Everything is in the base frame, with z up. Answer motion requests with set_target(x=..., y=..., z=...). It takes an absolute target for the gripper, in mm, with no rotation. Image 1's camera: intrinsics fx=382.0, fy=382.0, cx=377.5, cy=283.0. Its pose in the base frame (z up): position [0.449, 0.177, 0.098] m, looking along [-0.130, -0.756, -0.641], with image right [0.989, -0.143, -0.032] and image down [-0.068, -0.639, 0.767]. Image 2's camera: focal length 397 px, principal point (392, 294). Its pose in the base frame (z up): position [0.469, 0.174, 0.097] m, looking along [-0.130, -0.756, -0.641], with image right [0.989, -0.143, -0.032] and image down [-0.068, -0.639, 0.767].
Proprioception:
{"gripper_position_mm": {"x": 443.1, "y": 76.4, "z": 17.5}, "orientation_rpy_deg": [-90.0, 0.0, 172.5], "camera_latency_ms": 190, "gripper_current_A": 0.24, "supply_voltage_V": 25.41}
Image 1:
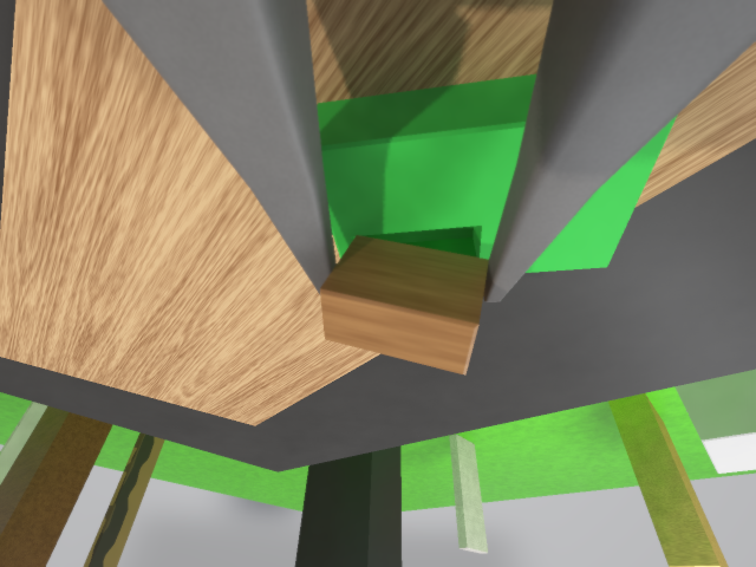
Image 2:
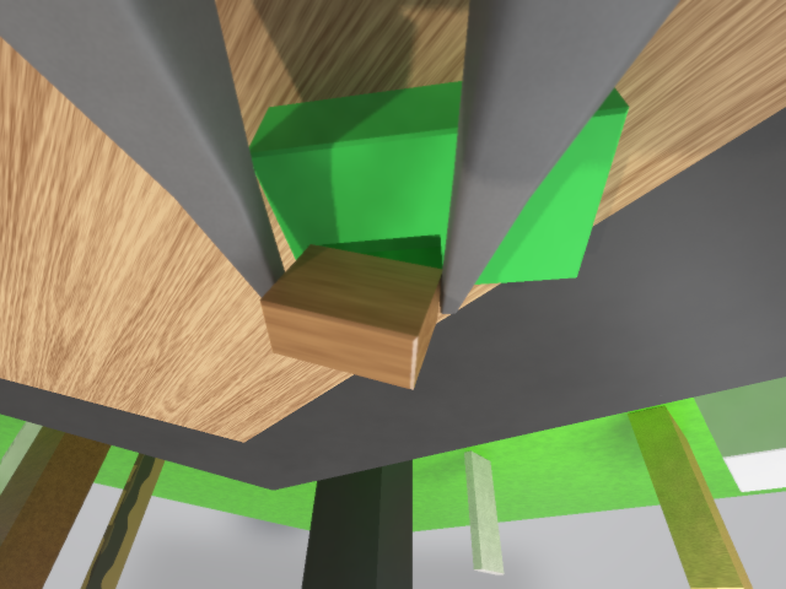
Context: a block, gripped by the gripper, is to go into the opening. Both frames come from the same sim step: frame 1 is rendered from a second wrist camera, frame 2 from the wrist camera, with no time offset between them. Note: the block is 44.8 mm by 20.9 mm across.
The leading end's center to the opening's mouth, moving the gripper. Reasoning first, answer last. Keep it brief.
Now at {"x": 443.1, "y": 76.4, "z": 17.5}
Move by {"x": 0.0, "y": -1.1, "z": -9.8}
x: 443.1 + 0.0 = 443.1
y: 76.4 - 1.1 = 75.3
z: 17.5 - 9.8 = 7.7
Answer: set_target(x=443.1, y=75.3, z=7.7)
